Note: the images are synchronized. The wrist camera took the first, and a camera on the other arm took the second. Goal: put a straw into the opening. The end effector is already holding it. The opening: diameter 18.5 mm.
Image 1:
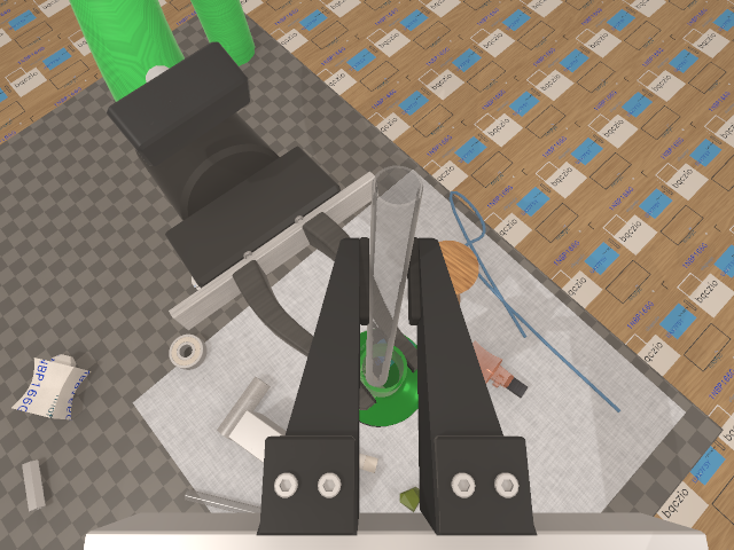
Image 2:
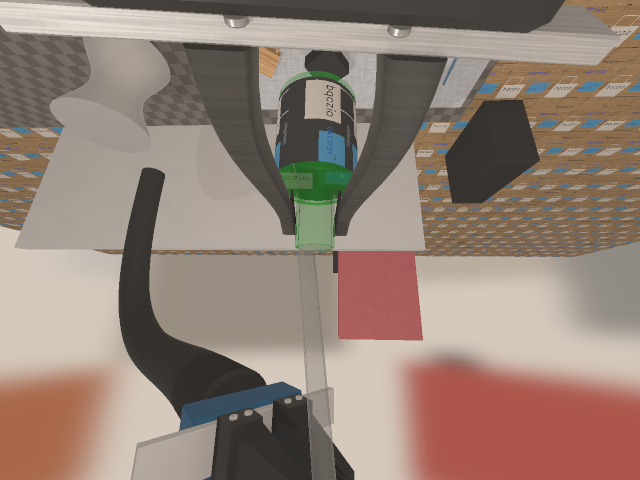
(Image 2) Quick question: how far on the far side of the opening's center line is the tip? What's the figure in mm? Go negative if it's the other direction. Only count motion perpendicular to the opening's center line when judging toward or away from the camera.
+1.4
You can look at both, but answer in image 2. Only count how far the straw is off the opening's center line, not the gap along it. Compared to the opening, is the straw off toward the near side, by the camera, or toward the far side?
Toward the far side, 1.4 mm.
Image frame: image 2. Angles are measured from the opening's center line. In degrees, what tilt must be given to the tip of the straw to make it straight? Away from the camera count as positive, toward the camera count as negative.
-7°
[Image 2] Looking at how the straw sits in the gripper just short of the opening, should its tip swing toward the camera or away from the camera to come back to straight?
Its tip should swing 7° toward the camera.
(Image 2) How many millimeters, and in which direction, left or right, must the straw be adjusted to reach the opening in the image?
4.7 mm, right
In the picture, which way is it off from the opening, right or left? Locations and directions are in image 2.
left
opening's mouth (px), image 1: [383, 367]
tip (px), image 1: [376, 375]
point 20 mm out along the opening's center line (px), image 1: [384, 360]
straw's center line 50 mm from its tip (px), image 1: [380, 336]
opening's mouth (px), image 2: [314, 247]
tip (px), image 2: [306, 251]
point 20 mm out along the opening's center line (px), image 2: [313, 284]
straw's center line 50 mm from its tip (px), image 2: [313, 350]
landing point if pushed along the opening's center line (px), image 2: [306, 248]
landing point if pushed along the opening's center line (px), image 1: [376, 376]
